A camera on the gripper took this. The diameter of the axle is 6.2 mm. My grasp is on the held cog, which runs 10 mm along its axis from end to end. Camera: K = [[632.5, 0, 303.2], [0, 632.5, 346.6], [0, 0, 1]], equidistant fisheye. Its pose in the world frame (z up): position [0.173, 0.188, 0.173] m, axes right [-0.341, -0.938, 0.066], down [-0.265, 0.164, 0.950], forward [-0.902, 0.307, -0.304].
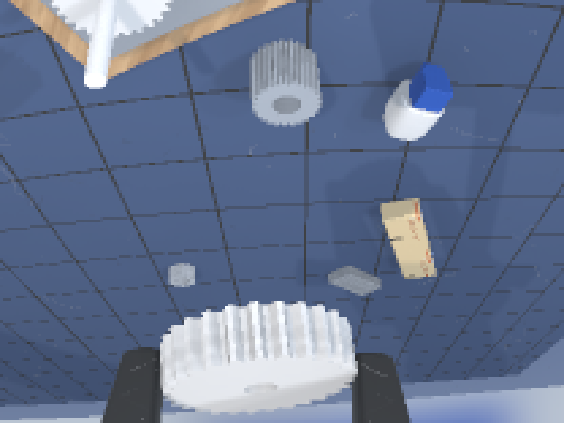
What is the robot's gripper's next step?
Swing the held cog's rear end 3° left and 2° away from the camera, pivoting on its leading end. Move the held cog 38.1 mm left and 10.9 mm away from the camera. Then push it straight on.
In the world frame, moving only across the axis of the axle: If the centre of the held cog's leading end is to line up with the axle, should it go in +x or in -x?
+x
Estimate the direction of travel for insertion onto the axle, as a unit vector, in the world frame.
[0.00, 0.00, -1.00]
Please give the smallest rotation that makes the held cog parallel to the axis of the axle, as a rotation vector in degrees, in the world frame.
[-4, 0, 0]
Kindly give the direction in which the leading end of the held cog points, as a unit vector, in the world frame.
[-0.01, 0.06, -1.00]
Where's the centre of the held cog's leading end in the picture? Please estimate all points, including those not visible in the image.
(255, 340)
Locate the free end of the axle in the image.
(95, 80)
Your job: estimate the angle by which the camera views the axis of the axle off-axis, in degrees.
48°
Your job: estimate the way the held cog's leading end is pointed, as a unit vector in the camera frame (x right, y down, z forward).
[-0.12, -0.94, 0.33]
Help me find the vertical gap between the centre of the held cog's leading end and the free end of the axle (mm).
74.2 mm
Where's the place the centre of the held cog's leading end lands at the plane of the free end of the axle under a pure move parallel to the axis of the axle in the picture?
(246, 58)
